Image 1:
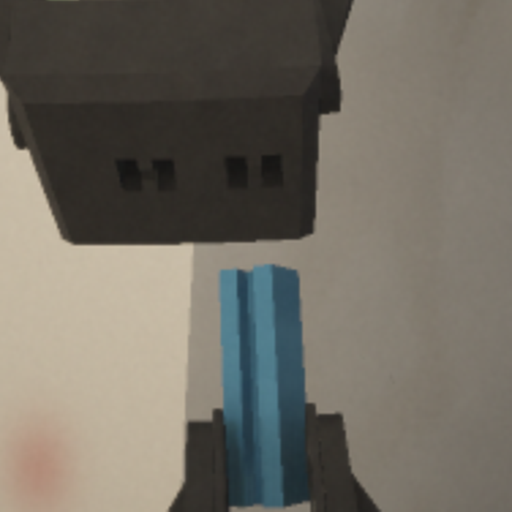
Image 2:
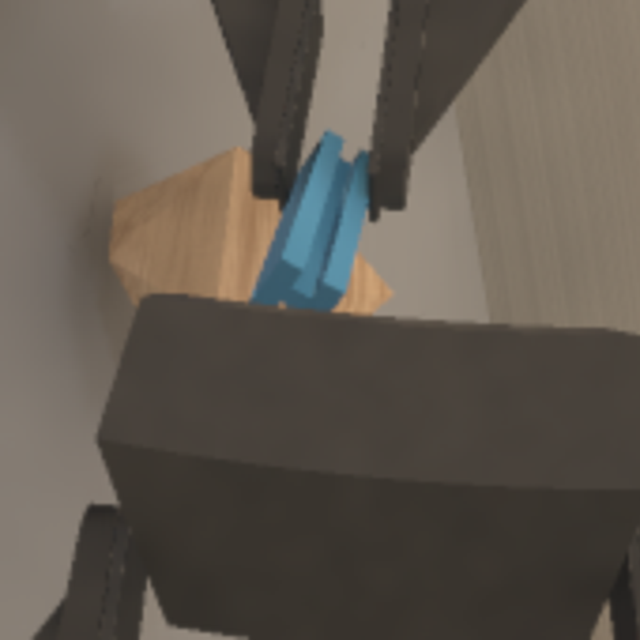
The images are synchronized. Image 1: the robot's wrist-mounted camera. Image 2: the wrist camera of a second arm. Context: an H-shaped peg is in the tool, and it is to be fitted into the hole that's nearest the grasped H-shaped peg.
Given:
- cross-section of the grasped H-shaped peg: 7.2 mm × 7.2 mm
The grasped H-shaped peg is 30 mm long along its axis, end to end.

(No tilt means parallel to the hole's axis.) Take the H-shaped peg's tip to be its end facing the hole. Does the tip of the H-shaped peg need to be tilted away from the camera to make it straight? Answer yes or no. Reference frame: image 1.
yes

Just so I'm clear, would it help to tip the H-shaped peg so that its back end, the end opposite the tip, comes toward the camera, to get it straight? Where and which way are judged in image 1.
Yes

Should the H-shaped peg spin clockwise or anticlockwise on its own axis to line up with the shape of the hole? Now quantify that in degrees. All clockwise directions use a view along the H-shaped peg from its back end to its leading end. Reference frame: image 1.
28.5° clockwise

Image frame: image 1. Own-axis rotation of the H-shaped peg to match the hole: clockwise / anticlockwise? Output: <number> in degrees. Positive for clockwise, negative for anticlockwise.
28.5

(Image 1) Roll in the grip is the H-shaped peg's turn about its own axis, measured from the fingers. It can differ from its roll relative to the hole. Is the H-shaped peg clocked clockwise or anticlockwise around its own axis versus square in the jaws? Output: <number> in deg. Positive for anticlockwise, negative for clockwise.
28.7

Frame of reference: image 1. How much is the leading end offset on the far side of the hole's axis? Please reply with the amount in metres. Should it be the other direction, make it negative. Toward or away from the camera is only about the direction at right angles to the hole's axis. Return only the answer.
0.0023

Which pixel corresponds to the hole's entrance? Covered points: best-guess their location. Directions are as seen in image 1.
(254, 172)

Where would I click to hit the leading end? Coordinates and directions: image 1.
(259, 270)

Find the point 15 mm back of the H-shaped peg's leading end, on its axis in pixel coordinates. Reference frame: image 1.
(264, 389)

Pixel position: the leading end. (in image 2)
(295, 300)

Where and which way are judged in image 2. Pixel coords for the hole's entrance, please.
(269, 402)

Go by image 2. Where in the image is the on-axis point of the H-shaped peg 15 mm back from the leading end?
(319, 225)

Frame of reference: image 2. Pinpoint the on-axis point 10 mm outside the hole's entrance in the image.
(287, 316)

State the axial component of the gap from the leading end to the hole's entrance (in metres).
0.0137

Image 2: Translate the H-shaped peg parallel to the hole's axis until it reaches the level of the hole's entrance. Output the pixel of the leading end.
(271, 415)

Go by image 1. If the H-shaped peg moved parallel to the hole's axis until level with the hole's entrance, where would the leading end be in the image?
(254, 182)
